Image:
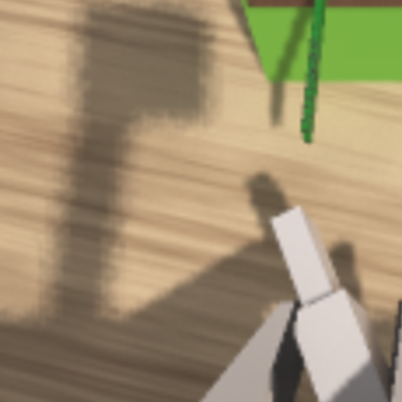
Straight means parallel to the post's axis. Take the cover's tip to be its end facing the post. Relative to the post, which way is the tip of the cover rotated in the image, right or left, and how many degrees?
Left, 23 degrees

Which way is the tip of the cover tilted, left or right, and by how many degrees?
Left, 23 degrees

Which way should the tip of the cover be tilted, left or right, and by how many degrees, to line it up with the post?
Right, 23 degrees
